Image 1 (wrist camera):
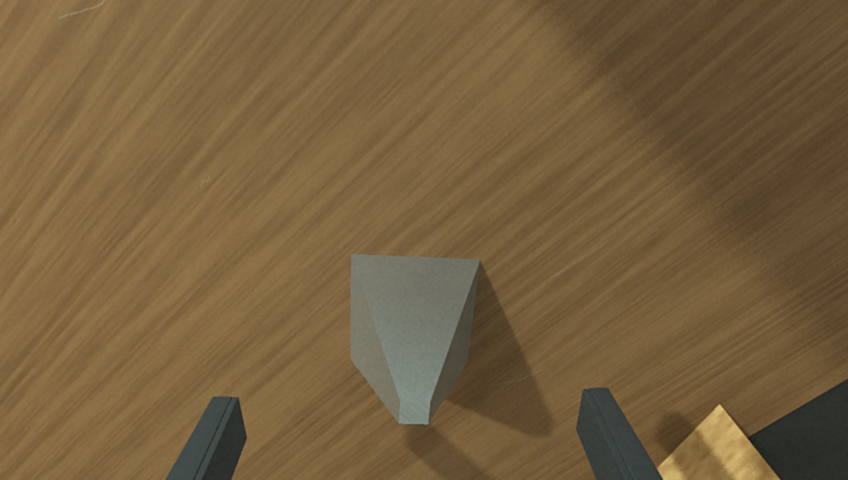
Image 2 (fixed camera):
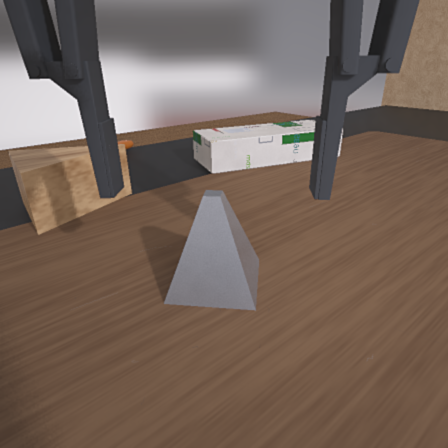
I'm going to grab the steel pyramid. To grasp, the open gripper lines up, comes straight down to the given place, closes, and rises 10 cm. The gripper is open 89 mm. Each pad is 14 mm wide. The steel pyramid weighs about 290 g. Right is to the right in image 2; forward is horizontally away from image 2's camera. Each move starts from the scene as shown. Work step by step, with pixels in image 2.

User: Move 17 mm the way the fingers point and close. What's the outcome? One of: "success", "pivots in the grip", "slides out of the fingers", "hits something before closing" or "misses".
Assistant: Open fingertips: [125, 225] and [308, 227]
Their height above the table: 31 mm
Way in: clear.
The fingers overlap it by 17 mm from their tips.
Width at the pads: 20 mm
Once gripped, the pads press on it about 20° from head-on.
Weight: about 290 g
Center of mass: [215, 256], 0 mm horizontally from the middle of where it's gripped
The pads can hold that.
Answer: success

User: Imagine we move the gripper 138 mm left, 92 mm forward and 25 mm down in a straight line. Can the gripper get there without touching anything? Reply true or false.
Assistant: Path of the gripper's tip: [213, 193] to [32, 183]
Height above the table: 48 mm to 23 mm
After 84 mm, a finger hits the triangular block at [23, 172].
Answer: false

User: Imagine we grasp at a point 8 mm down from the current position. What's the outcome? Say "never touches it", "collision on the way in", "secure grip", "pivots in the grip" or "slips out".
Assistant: Open fingertips: [121, 208] and [309, 210]
Their height above the table: 40 mm
Way in: clear.
The fingers overlap it by 8 mm from their tips.
Width at the pads: 13 mm
Once gripped, the pads press on it about 20° from head-on.
Weight: about 290 g
Center of mass: [215, 256], 0 mm horizontally from the middle of where it's gripped
The pads can hold that.
Answer: secure grip

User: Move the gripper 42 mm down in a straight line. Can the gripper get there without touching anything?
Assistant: Path of the gripper's tip: [213, 193] to [216, 270]
Height above the table: 48 mm to 6 mm
Nothing is in the way.
Answer: Yes.

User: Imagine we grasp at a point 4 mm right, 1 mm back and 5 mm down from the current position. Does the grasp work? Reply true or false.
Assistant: Open fingertips: [128, 204] and [318, 205]
Their height above the table: 43 mm
Way in: clear.
The fingers overlap it by 5 mm from their tips.
Width at the pads: 11 mm
Once gripped, the pads press on it about 20° from head-on.
Weight: about 290 g
Center of mass: [215, 256], 0 mm horizontally from the middle of where it's gripped
The pads can hold that.
Answer: true
